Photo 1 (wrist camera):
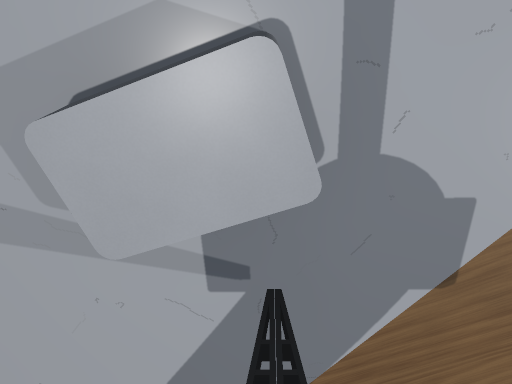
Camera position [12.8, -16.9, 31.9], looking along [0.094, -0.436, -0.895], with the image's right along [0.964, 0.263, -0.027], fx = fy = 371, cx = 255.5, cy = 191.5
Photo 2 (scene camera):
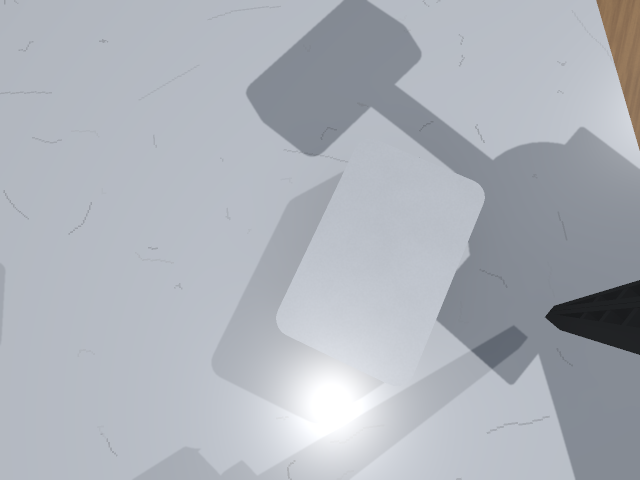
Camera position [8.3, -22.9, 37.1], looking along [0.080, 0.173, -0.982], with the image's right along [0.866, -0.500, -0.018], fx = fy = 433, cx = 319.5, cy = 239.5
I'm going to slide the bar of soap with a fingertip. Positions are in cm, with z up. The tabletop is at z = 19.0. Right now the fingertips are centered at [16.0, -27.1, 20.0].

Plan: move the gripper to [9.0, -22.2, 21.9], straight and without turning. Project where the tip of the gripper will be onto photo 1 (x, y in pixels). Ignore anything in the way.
[94, 162]

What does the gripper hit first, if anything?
The bar of soap
